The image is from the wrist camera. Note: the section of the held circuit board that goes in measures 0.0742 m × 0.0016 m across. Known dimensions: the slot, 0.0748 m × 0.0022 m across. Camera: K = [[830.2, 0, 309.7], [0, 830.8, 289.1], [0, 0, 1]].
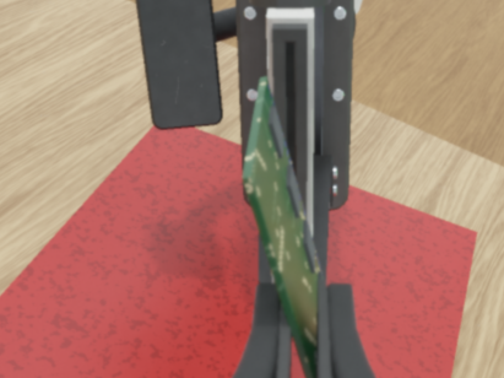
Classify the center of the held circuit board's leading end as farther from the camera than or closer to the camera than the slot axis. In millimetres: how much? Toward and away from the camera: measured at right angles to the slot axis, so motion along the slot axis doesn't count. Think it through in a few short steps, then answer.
Leading end at x=304, y=222, slot at x=290, y=185
Gap along the axis ≈ 19.4 mm
Pushed straight in, it lands at x=304, y=192
Its miss has a component of 5.9 px farther from the camera
Scale that way ≈ 3.5 px/mm
Offset = 5.9 / 3.5 = 1.7 mm
Answer: farther, 1.7 mm
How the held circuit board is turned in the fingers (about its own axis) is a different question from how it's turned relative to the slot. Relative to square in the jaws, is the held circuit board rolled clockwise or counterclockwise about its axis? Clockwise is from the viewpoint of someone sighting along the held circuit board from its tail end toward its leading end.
counterclockwise
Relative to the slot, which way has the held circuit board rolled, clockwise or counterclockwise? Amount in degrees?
counterclockwise, 15°
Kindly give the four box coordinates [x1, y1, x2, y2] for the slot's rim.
[285, 47, 295, 304]
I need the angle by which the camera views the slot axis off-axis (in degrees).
22°
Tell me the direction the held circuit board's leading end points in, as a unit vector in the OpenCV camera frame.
[-0.01, -0.48, 0.88]
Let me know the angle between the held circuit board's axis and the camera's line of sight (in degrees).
24°
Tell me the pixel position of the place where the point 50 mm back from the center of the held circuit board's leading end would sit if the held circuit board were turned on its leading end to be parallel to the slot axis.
x=304, y=328
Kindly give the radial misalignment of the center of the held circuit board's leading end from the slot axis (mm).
4.1 mm
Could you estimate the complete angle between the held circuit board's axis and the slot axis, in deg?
0°
